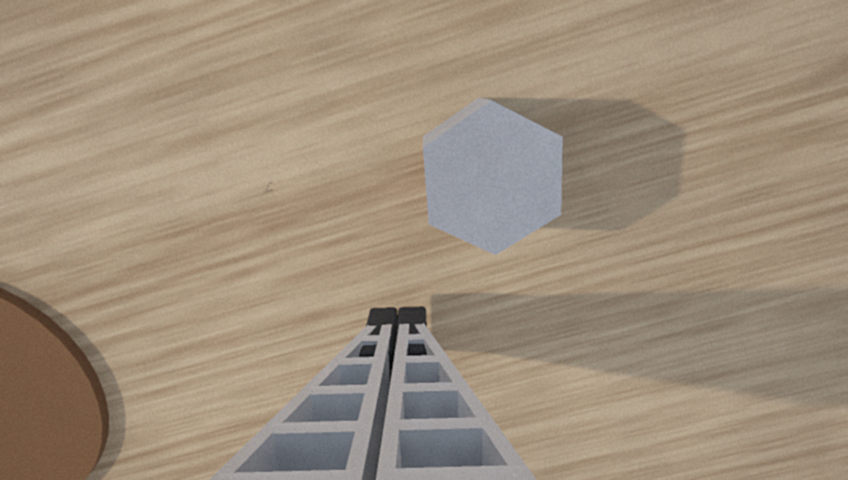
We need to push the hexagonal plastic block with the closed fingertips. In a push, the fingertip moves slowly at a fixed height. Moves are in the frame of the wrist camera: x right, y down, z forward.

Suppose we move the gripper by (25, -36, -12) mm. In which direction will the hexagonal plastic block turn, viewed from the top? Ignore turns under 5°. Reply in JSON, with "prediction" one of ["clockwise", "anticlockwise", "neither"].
{"prediction": "anticlockwise"}
